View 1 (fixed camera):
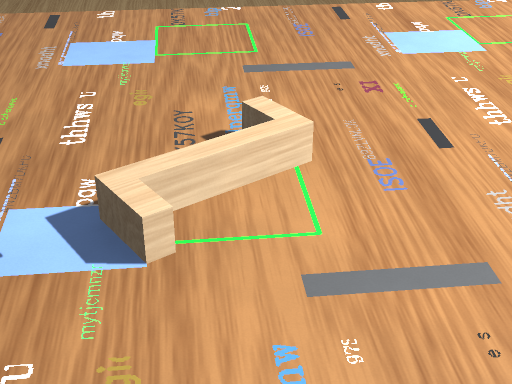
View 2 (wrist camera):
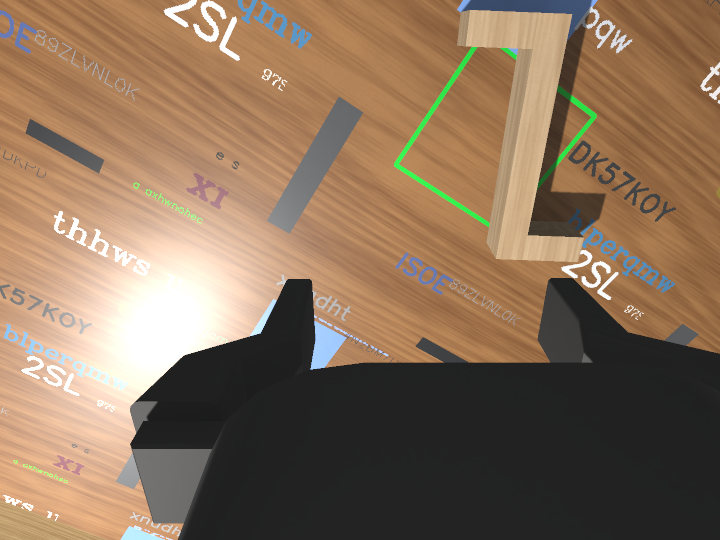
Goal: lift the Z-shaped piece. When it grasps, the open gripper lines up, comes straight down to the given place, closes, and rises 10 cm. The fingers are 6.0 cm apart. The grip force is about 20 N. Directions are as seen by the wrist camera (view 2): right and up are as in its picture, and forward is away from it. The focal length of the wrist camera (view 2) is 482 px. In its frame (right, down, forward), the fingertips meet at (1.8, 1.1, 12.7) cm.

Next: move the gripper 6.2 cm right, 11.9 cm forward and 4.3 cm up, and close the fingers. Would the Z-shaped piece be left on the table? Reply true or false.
false

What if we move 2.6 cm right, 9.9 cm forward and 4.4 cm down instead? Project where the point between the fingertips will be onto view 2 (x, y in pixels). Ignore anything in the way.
(454, 388)

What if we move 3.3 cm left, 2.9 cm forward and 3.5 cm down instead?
(311, 412)
